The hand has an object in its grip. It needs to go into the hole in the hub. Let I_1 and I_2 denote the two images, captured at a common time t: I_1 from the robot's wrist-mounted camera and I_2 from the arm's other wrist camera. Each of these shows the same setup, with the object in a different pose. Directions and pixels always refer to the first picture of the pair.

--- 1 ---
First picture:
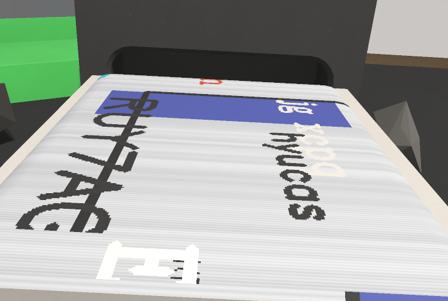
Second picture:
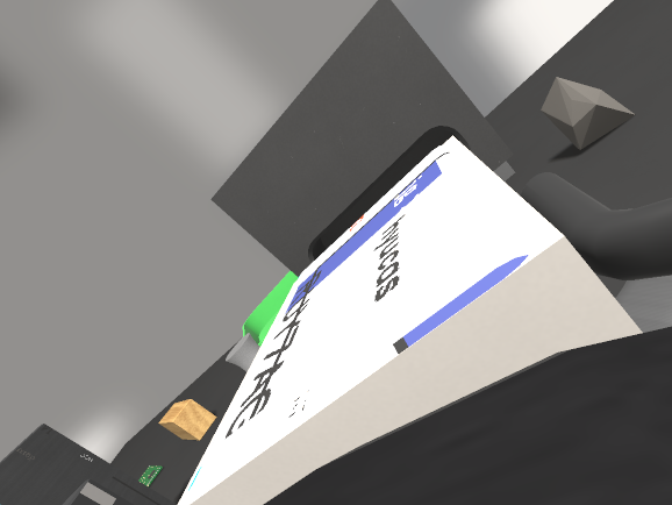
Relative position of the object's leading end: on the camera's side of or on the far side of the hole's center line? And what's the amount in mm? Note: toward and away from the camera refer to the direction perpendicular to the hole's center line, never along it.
0 mm
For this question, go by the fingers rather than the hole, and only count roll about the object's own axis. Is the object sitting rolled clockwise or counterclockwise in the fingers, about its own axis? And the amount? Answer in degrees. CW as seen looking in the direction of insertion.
Clockwise, 1 degree
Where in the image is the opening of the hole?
[219, 83]

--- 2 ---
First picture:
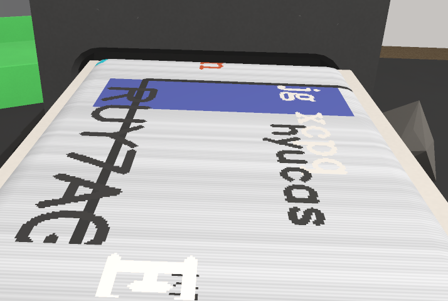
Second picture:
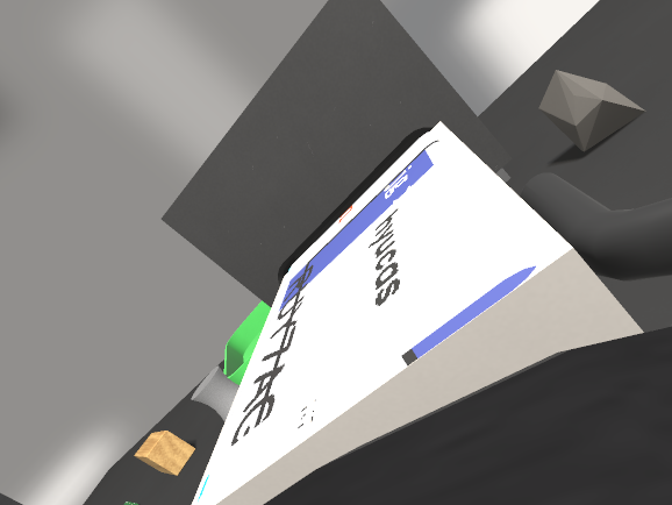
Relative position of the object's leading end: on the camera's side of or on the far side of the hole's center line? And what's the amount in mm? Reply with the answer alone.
0 mm
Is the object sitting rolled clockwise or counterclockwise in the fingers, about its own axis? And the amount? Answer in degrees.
0 degrees
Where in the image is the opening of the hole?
[207, 88]

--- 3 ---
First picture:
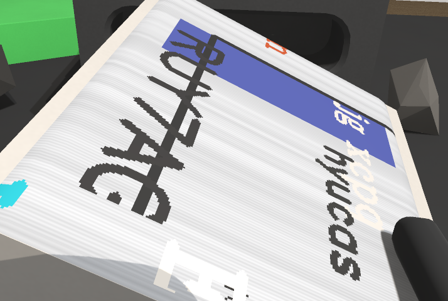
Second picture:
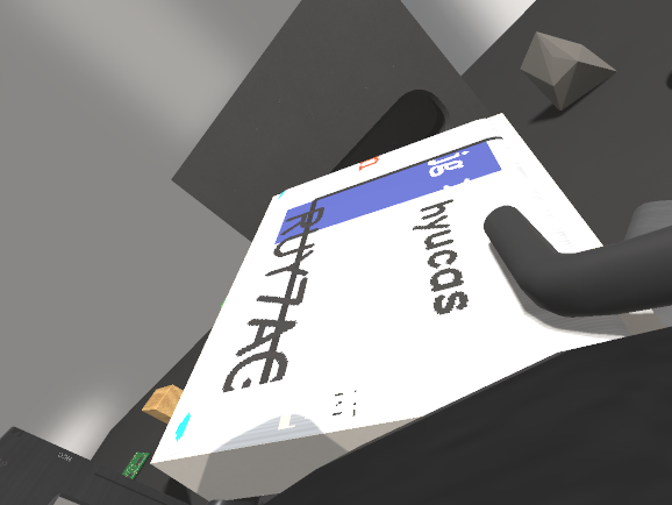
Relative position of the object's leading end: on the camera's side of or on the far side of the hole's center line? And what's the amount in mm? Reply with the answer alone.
Far side, 2 mm
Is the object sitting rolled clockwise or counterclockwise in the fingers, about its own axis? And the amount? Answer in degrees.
Clockwise, 24 degrees
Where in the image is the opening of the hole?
[226, 44]
